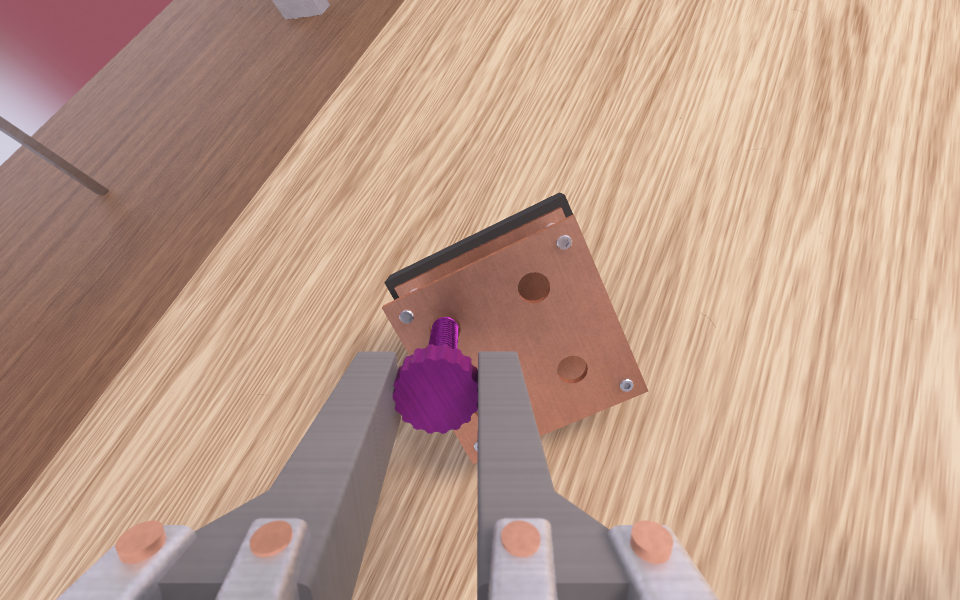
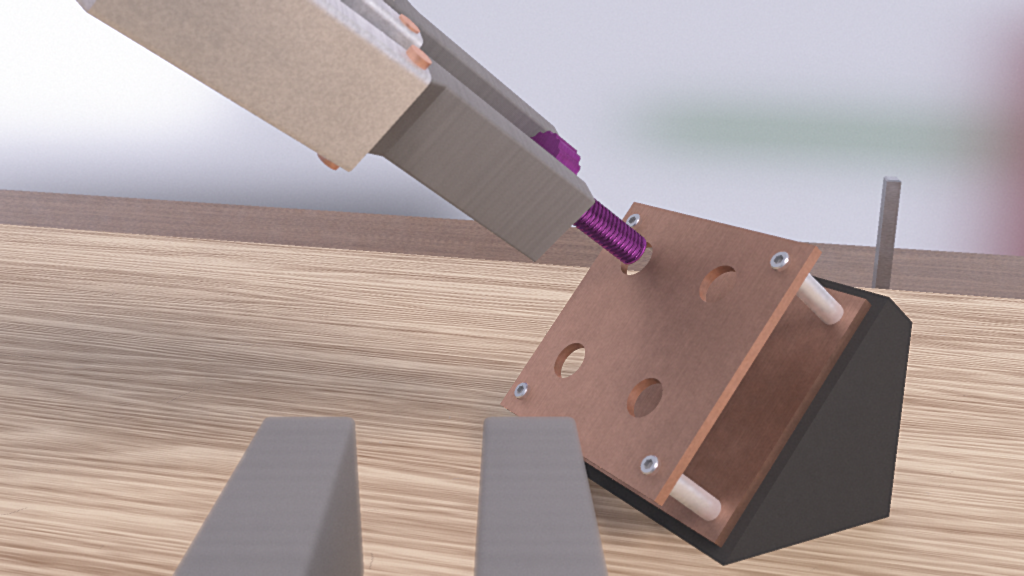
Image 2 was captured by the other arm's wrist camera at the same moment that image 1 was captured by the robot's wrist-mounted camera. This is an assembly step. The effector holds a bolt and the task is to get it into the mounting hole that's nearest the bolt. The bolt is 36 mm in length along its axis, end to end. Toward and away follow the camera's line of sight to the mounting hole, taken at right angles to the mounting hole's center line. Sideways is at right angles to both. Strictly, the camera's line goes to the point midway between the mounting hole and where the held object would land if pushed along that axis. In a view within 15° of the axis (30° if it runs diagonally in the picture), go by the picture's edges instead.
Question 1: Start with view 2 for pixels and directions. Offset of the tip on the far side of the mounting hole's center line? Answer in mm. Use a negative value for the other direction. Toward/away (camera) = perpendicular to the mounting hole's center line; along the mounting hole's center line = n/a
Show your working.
View 2: tip at (634, 250), mounting hole at (636, 258)
View 1: tip at (445, 328), mounting hole at (445, 329)
Let g be the gap along the axis, d the offset away from view 2's camera, and s the offset downward in view 2
s ≈ -0.9 mm
In view 2 it looks 1.5 mm out along the axis: 0.81 g + 0.59 d = 1.5
In view 1 it looks 0.1 mm across the axis (right is positive): -0.92 d + 0.39 s = 0.1
Solving: g = 2.2 mm, d = -0.5 mm
Final answer: -0.5
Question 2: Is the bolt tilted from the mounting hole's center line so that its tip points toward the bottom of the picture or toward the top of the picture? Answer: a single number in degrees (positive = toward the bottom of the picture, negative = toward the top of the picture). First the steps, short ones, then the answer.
Tip at (634, 250)
10 mm back along its center line: (606, 229)
If it were straight, that would be at (608, 227)
The difference has a component of 2.4 px toward the bottom of the picture
At about 4.37 px/mm, that's 2.4 / 4.37 = 0.5 mm
Its rear end leans asin(0.5 / 10) = 3° that way, so its tip points toward the top of the picture
Final answer: -3
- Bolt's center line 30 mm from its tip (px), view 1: (438, 382)
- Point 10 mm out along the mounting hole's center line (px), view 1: (442, 342)
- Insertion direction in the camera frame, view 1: [0.00, -0.30, 0.95]
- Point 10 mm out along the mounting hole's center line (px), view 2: (610, 234)
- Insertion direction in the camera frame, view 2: [0.66, 0.52, 0.54]
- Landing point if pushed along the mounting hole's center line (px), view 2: (640, 256)
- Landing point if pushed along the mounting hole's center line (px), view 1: (445, 325)
